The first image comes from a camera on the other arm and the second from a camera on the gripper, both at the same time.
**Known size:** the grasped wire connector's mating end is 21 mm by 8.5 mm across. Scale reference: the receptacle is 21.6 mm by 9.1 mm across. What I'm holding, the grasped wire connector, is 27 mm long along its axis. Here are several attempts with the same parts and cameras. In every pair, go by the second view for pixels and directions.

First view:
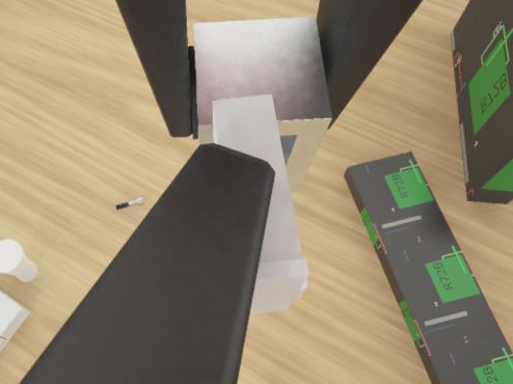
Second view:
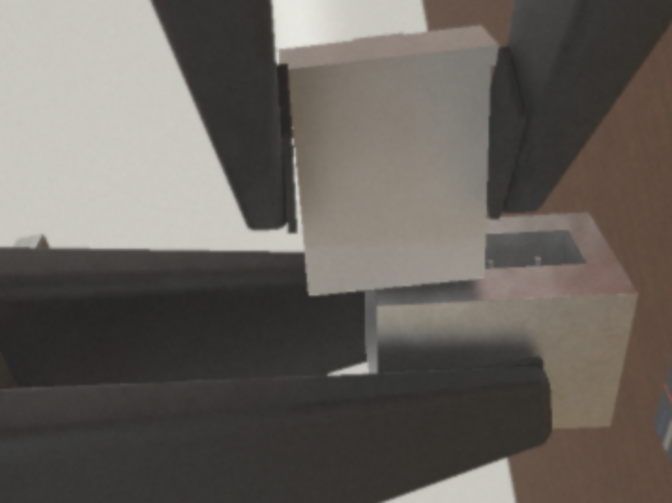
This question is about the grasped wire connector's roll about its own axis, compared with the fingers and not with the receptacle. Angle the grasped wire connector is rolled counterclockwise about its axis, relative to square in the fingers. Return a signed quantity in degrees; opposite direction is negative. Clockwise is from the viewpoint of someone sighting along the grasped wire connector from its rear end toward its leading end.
0

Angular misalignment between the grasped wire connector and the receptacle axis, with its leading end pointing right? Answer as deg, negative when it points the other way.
3

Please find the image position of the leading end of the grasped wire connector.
(391, 272)

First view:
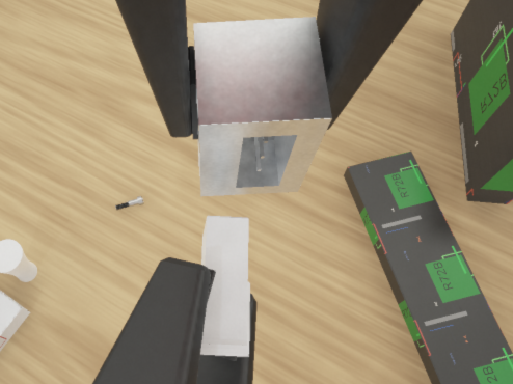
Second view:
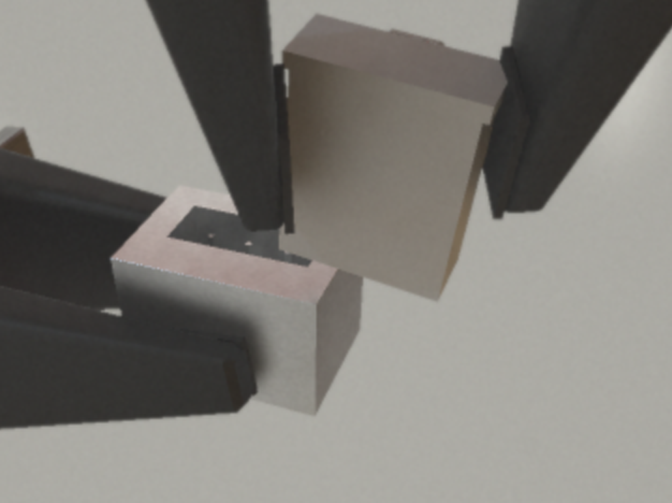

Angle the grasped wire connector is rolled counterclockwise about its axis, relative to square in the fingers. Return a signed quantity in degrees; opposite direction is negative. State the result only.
-26

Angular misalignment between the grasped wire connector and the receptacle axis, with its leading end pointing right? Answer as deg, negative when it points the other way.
-4

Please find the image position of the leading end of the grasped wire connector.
(368, 256)

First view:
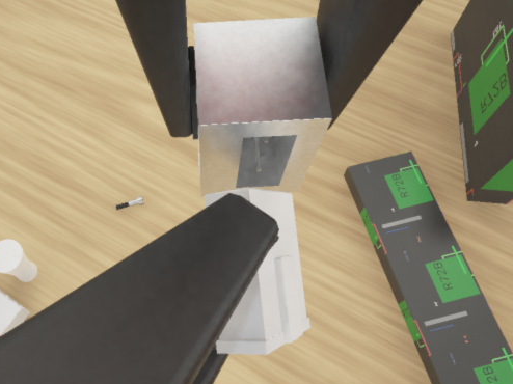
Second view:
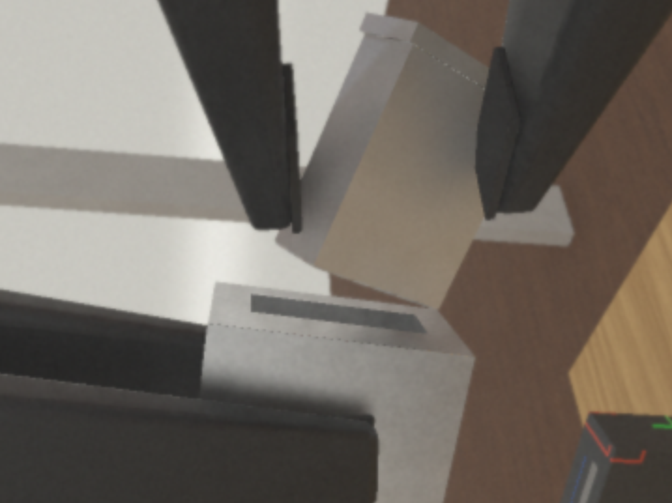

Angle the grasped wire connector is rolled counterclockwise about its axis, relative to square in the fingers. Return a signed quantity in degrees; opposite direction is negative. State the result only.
34

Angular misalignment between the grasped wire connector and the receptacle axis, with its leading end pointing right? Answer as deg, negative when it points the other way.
-15

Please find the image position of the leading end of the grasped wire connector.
(357, 278)

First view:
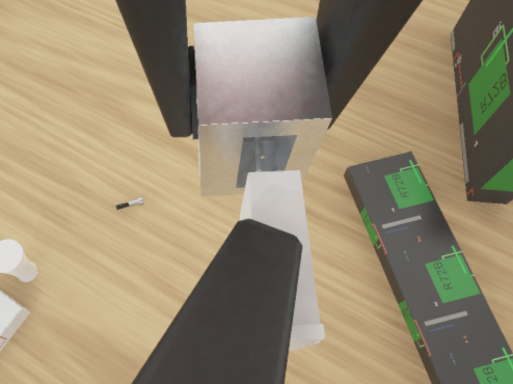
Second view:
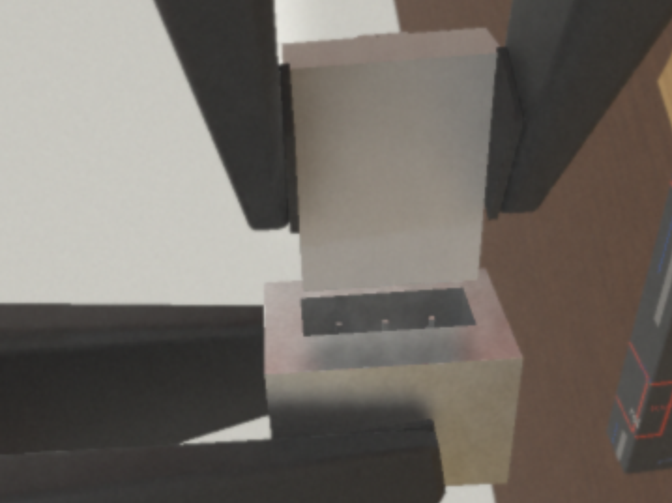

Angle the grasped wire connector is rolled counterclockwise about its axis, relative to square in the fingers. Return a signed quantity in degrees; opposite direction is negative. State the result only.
0

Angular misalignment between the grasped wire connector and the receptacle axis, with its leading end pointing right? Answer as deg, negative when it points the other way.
0

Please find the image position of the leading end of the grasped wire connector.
(385, 269)

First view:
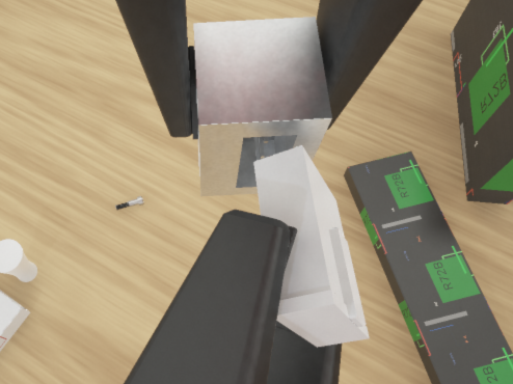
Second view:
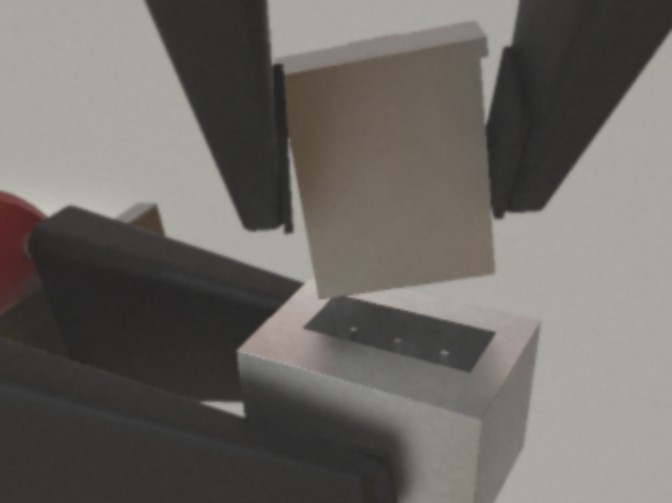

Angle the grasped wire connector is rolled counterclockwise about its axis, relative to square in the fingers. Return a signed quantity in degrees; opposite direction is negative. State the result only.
-4

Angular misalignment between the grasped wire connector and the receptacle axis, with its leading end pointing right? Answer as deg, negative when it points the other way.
8

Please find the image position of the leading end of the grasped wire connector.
(403, 273)
